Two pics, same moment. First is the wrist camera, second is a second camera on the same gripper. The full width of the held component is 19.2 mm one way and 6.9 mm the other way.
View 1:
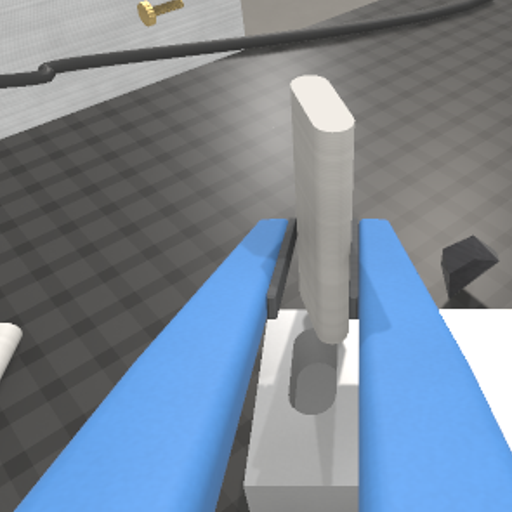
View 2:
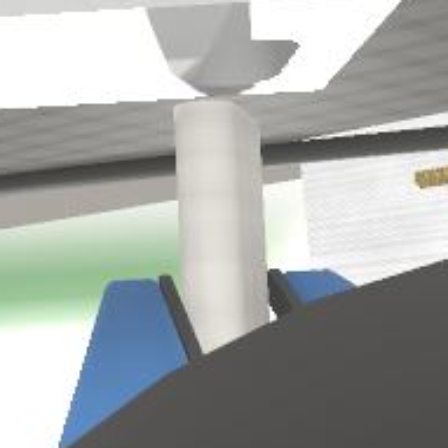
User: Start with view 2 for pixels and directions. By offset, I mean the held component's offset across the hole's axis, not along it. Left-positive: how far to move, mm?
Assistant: -3 mm
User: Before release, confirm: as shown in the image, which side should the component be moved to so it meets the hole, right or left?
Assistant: Right
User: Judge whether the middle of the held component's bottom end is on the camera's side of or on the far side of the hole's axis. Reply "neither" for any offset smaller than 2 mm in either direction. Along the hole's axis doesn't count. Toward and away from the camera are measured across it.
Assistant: far side
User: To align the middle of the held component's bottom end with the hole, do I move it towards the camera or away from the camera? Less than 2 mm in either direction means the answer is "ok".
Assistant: towards
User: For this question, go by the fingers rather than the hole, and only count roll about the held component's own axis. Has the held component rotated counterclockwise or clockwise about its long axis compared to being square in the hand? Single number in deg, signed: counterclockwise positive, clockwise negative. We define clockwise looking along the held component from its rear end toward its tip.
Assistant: 21
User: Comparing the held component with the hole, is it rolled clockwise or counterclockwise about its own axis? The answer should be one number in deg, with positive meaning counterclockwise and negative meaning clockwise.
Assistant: 21
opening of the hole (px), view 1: [314, 368]
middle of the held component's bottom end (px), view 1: [323, 310]
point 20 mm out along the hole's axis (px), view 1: [309, 304]
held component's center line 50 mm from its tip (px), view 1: [321, 115]
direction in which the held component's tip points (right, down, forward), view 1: [-0.03, 0.76, 0.65]
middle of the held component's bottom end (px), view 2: [217, 115]
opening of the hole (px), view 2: [244, 63]
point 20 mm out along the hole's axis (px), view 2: [260, 248]
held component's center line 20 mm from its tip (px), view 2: [226, 287]
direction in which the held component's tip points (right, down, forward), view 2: [-0.02, -0.99, 0.16]
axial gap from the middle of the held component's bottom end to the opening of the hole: 3 mm
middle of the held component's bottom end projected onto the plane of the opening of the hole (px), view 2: [215, 91]
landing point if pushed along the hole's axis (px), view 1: [324, 319]
